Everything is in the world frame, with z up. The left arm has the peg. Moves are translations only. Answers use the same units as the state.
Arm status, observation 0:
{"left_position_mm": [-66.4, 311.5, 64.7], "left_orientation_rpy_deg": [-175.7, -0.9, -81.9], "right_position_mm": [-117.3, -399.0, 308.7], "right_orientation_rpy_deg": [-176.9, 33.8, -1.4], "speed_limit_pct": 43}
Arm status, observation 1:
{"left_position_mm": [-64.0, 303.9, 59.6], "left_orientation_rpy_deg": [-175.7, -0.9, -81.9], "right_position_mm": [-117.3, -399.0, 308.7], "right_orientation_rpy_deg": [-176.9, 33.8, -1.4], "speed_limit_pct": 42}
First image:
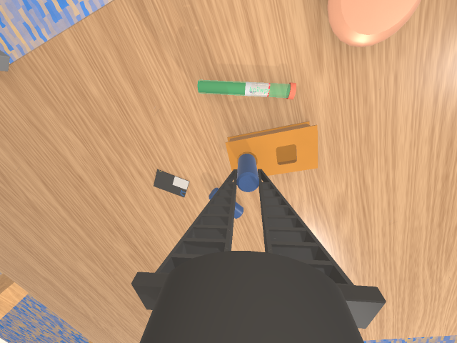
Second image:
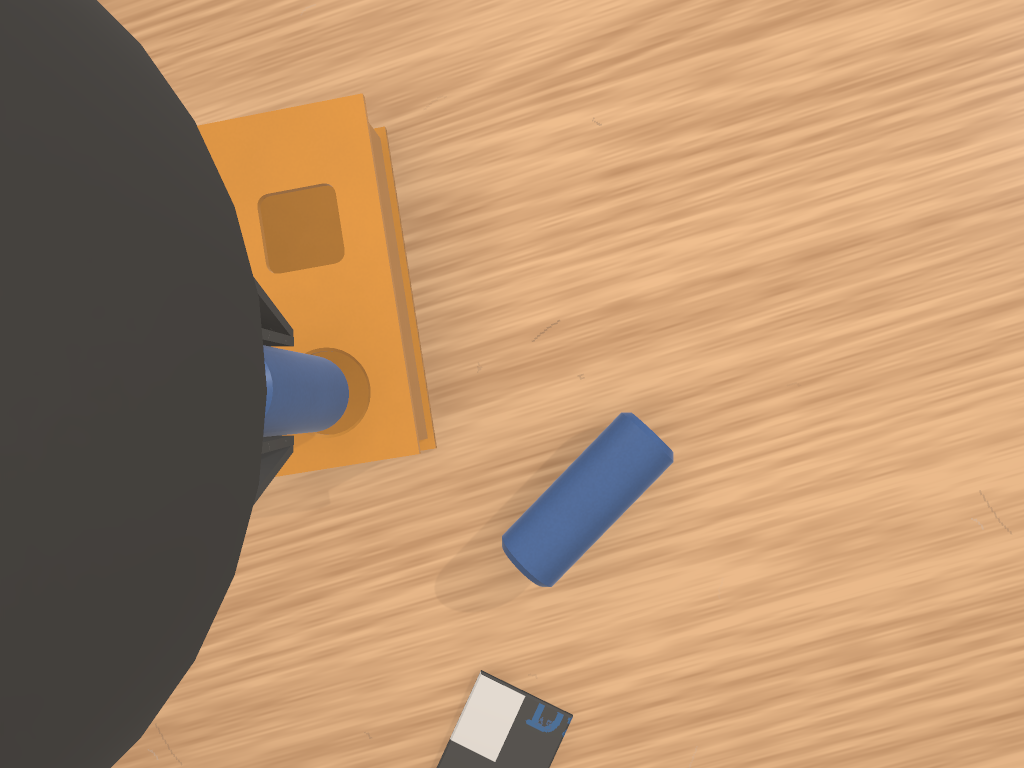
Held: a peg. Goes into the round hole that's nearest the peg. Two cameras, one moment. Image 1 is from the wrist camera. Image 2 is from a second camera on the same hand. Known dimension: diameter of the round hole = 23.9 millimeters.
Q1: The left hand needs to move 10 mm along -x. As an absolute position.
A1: [-74.0, 303.9, 59.6]
